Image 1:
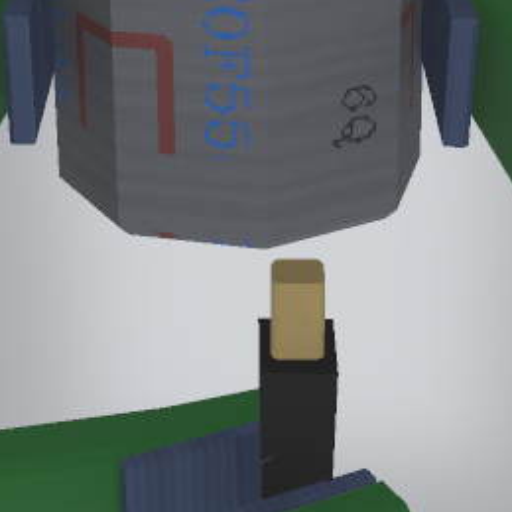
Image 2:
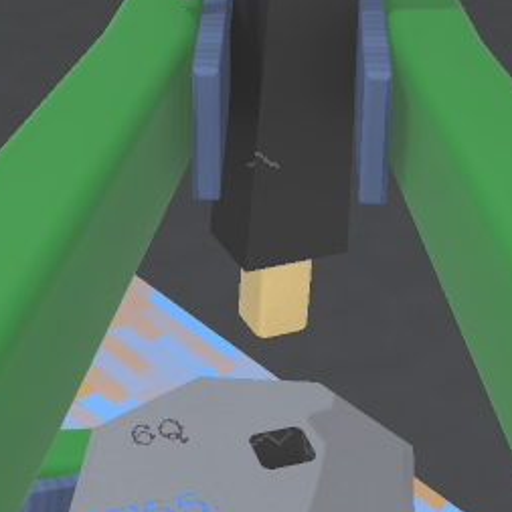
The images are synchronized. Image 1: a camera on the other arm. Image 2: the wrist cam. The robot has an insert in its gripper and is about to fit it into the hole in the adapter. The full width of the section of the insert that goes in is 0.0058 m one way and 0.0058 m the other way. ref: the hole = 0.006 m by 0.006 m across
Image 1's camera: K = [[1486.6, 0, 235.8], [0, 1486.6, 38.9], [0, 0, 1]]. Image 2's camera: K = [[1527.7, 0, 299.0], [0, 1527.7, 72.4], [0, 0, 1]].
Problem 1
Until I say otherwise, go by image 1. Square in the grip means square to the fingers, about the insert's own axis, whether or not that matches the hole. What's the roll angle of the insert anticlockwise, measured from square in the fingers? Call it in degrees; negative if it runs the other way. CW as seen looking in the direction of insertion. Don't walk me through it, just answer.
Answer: 27
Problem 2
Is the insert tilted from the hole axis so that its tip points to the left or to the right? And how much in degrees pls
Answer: 0°
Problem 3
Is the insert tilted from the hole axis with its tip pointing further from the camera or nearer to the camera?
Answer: Nearer
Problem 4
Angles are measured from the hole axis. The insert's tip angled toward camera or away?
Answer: toward
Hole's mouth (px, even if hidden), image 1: (260, 158)
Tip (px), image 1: (297, 271)
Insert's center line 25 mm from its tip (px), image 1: (295, 464)
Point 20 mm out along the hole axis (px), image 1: (262, 328)
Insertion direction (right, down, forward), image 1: [-0.01, -0.95, -0.30]
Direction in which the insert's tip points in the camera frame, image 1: [0.00, -0.94, -0.35]
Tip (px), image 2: (272, 319)
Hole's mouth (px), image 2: (282, 447)
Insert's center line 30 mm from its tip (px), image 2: (292, 52)
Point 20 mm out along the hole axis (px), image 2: (286, 284)
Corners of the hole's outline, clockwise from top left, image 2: (246, 435), (300, 425), (319, 459), (264, 471)
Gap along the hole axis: 13.3 mm
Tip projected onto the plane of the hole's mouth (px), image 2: (270, 425)
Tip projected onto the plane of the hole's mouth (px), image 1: (297, 156)
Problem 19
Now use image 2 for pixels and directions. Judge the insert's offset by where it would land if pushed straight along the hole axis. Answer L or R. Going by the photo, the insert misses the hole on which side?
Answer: L
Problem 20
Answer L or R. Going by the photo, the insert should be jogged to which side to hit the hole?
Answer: R
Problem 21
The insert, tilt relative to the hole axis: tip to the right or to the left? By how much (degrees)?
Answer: Left, 3°
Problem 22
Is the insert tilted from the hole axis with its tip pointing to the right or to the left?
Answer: Left
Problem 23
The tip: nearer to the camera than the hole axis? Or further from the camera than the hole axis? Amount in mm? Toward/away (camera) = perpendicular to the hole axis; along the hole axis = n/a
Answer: Further, 3.7 mm
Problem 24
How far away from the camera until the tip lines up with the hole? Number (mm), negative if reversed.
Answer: -3.7
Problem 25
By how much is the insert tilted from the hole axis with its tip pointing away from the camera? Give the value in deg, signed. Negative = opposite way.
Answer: -1
